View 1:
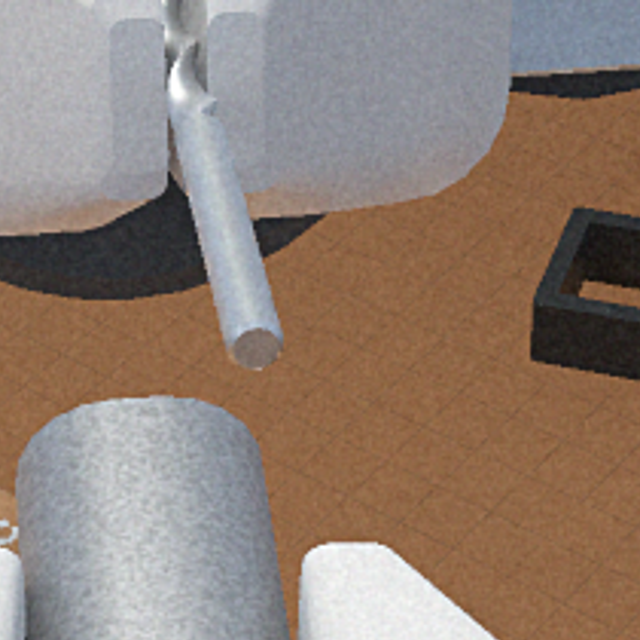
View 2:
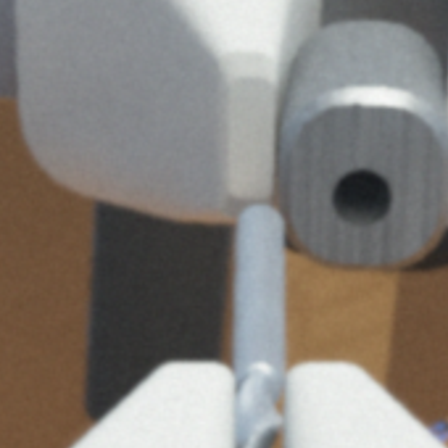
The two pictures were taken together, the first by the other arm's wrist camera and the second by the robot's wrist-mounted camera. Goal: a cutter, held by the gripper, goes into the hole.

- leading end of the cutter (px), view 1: (256, 348)
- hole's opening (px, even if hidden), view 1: (142, 504)
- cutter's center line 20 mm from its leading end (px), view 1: (212, 180)
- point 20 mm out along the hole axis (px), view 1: (118, 286)
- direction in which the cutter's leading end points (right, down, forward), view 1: [0.09, 0.67, -0.74]
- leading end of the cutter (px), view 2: (260, 224)
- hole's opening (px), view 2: (362, 198)
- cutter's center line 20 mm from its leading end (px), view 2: (259, 347)
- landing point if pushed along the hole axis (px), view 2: (265, 179)
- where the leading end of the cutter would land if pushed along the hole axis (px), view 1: (277, 478)
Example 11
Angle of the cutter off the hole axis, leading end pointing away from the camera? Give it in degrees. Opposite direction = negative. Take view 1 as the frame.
-6
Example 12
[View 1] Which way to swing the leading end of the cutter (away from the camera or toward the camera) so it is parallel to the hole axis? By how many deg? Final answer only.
6° away
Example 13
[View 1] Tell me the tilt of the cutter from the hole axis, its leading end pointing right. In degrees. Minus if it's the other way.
3
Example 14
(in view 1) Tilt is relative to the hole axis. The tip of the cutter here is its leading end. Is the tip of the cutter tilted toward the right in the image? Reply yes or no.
yes
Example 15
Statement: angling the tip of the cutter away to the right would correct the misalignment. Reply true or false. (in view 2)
true
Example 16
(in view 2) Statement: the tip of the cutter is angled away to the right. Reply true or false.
false
